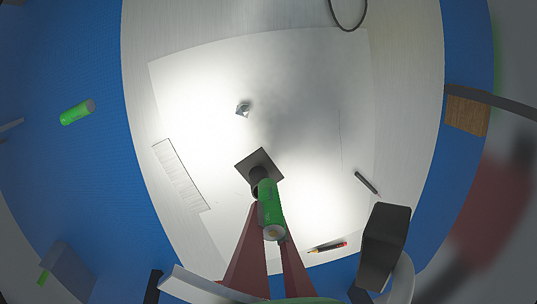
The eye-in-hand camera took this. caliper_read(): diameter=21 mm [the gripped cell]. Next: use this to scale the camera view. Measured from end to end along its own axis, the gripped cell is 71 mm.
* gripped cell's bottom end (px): (267, 186)
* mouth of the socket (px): (262, 191)
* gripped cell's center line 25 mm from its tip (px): (269, 199)
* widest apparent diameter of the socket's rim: 19 px
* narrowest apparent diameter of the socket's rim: 15 px
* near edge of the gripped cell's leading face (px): (265, 178)
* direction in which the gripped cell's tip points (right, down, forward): [-0.08, -0.36, 0.93]
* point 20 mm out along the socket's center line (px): (265, 201)
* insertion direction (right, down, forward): [-0.18, -0.35, 0.92]
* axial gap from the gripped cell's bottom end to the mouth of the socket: 8.6 mm
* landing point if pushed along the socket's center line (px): (266, 182)
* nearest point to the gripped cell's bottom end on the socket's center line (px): (263, 195)
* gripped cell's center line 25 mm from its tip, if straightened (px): (271, 199)
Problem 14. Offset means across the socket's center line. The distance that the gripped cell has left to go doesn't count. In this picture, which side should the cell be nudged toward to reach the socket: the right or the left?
It should be nudged toward the left.
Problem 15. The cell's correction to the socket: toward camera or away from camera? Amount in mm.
Away from camera, 11.4 mm.
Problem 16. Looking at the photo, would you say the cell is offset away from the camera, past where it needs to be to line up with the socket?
No
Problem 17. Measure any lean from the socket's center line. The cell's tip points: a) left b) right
b
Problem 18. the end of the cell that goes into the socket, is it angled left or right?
right
